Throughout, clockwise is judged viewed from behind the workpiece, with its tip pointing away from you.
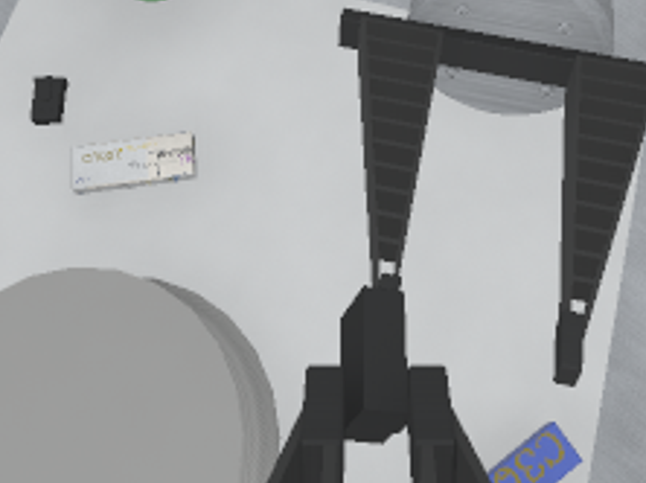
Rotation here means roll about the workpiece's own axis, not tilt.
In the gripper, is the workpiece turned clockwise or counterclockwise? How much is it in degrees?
Clockwise, 18.0°
